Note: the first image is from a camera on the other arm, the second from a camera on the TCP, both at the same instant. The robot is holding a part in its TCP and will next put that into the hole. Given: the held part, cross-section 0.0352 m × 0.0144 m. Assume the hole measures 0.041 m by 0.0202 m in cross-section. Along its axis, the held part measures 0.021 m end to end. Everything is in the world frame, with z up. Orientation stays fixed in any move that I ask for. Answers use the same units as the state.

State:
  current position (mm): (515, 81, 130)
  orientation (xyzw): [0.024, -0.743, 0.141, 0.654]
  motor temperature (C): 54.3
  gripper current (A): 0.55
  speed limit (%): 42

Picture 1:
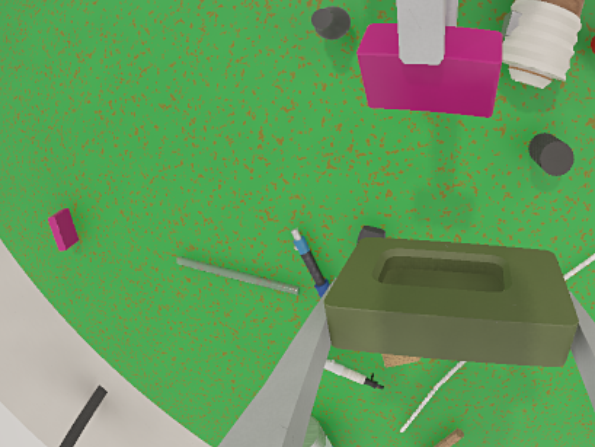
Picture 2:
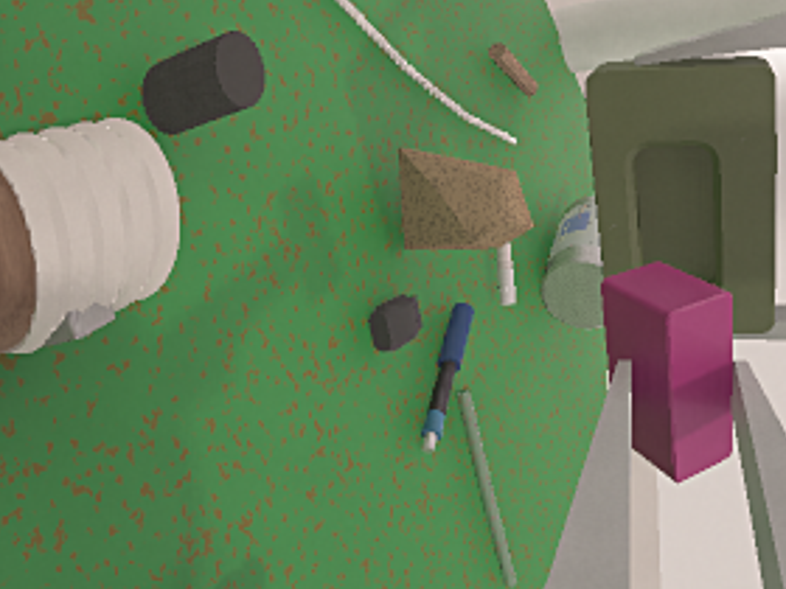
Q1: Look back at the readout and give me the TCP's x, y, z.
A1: (515, 81, 130)

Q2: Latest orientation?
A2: [0.024, -0.743, 0.141, 0.654]
